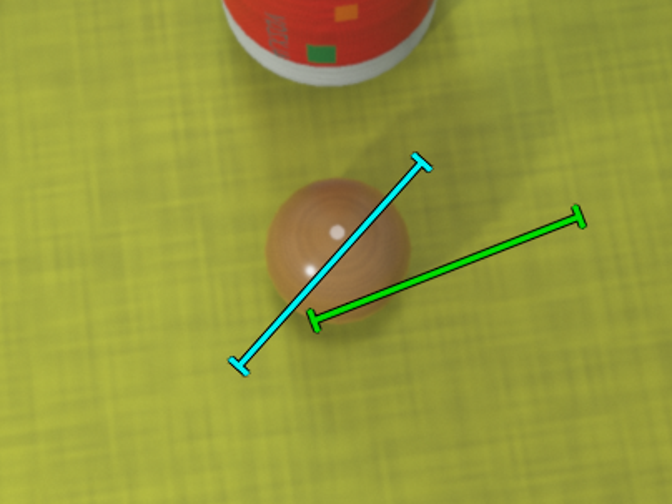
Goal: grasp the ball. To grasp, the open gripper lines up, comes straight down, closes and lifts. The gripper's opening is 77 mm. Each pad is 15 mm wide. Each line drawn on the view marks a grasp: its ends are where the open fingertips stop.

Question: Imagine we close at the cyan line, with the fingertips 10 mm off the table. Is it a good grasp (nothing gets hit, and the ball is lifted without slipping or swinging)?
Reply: Yes
